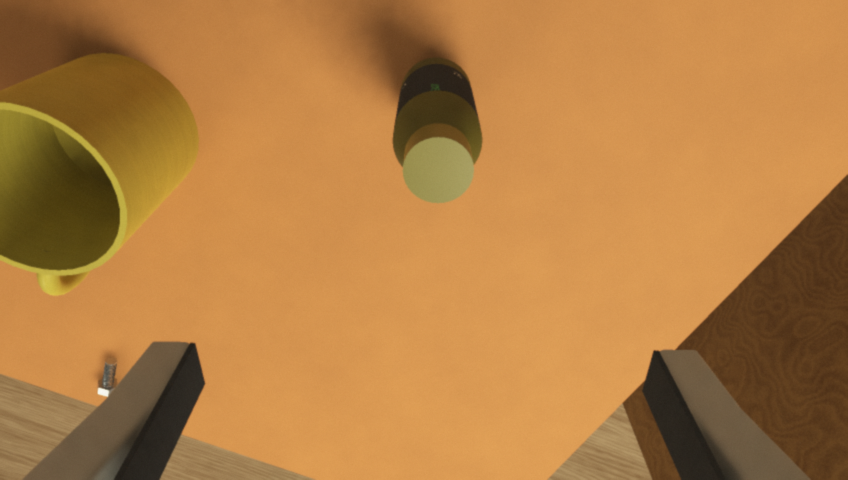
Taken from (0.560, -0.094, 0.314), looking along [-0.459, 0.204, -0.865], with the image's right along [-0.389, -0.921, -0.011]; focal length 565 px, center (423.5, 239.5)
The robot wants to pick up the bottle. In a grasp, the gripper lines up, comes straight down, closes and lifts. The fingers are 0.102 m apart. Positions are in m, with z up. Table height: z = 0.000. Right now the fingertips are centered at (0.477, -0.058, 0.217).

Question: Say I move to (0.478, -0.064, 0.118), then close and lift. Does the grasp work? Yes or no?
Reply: No

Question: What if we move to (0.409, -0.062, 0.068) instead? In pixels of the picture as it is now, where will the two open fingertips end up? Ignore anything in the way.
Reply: (387, 252) and (586, 256)

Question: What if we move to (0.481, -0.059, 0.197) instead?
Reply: (223, 295) and (622, 302)

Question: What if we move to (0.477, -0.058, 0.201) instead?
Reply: (223, 318) and (625, 325)
